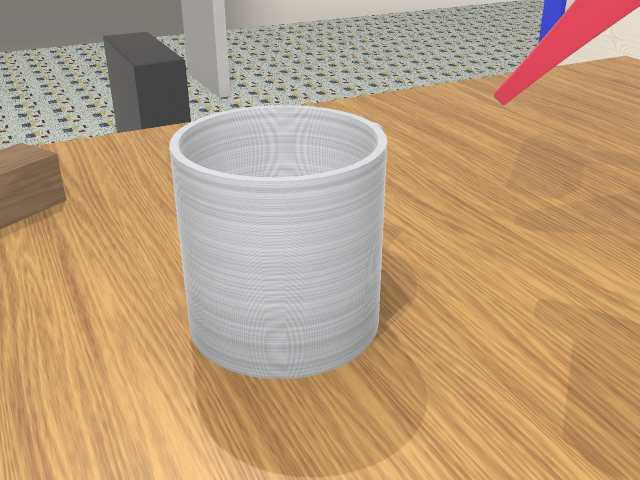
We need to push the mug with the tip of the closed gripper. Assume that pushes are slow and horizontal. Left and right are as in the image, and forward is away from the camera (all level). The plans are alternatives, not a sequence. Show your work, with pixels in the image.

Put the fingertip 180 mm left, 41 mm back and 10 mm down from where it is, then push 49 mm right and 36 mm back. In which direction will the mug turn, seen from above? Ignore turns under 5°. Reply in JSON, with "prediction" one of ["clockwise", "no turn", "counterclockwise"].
Center of mass: [290, 243]
Path: [102, 149] to [203, 182]
Looking along the push, its line passes 39 mm right of the center of mass.
Pushing on the right turns it counterclockwise.
Answer: {"prediction": "counterclockwise"}

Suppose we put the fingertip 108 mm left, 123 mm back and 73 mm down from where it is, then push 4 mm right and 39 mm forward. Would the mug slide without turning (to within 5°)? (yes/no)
Center of mass: [290, 243]
Path: [262, 389] to [279, 327]
The line of the push goes through the center of mass.
That leaves almost no lever to turn it.
Answer: yes
